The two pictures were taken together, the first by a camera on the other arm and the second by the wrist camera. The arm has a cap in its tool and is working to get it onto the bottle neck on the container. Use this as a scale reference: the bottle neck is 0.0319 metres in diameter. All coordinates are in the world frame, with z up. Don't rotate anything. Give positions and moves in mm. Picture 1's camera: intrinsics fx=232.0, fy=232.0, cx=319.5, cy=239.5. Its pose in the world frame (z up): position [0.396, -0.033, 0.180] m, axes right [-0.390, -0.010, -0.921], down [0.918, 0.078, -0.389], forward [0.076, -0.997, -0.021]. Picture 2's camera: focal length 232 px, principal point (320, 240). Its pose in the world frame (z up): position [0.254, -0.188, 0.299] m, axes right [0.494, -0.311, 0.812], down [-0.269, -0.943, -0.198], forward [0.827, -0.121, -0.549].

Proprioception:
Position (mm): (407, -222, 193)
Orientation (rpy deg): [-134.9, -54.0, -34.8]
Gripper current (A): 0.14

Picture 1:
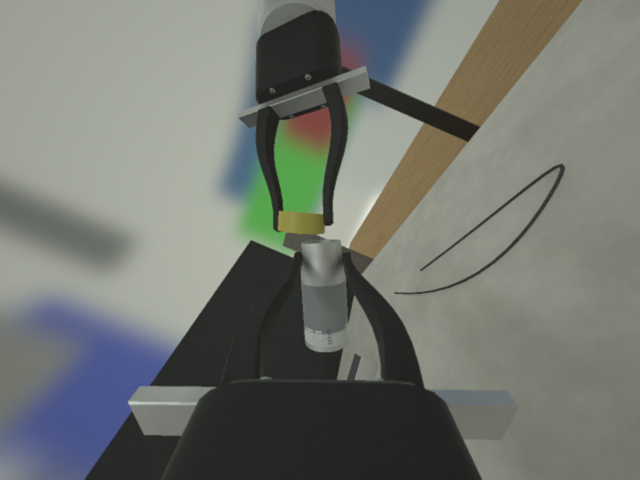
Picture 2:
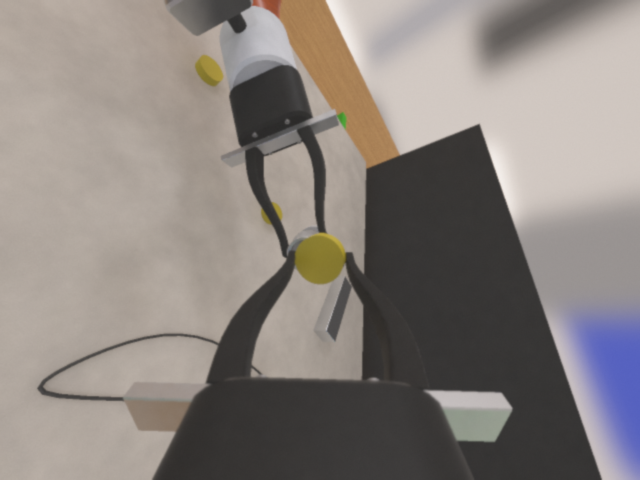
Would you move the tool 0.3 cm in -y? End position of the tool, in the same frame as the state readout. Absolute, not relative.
(407, -225, 193)
